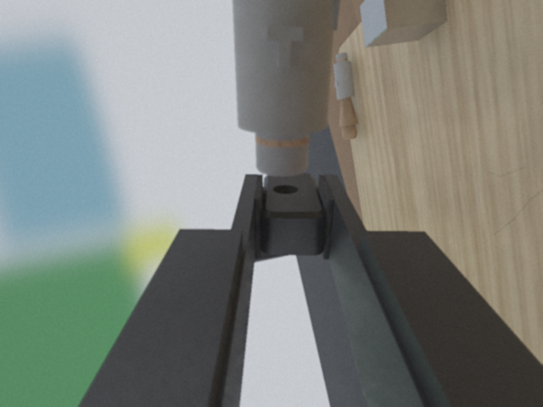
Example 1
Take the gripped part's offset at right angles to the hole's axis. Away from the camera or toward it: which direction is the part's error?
Toward the camera.

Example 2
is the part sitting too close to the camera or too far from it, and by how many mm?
too close to the camera, 64 mm

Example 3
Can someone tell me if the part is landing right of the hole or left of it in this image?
It's landing left of it.

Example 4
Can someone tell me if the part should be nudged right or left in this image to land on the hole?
It should be nudged right.
